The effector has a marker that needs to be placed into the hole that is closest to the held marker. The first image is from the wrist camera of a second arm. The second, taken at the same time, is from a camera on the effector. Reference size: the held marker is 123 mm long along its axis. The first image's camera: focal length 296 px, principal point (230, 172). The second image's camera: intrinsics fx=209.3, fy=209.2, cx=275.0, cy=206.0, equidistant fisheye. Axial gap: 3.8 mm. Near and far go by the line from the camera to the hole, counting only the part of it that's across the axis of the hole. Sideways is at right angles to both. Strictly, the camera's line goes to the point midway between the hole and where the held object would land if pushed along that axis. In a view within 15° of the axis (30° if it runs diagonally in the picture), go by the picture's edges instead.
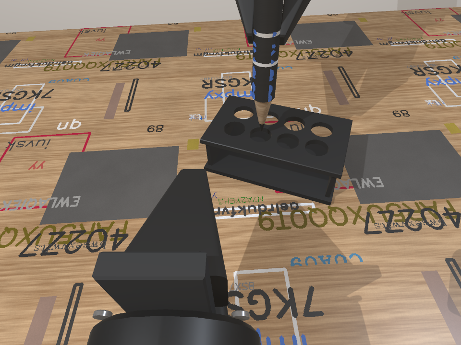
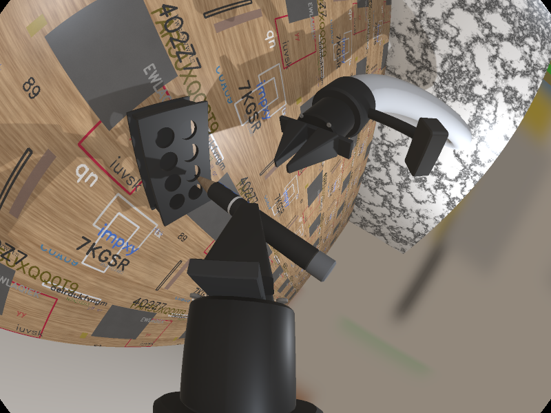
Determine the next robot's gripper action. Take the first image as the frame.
It's lined up and straight, so guide it straight in.
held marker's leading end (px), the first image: (261, 130)
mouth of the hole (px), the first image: (260, 134)
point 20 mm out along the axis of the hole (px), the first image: (261, 110)
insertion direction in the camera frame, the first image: [0.03, 0.65, 0.76]
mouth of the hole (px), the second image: (192, 173)
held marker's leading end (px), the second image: (195, 175)
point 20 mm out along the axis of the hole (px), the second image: (206, 184)
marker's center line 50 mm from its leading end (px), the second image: (235, 205)
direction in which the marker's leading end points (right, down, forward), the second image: [-0.76, -0.49, 0.42]
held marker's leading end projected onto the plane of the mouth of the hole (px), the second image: (192, 173)
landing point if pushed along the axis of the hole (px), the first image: (261, 134)
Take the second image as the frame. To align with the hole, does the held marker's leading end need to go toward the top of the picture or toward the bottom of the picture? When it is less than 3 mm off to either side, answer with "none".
none
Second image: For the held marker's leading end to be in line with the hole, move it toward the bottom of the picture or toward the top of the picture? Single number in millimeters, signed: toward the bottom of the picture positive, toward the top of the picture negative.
0
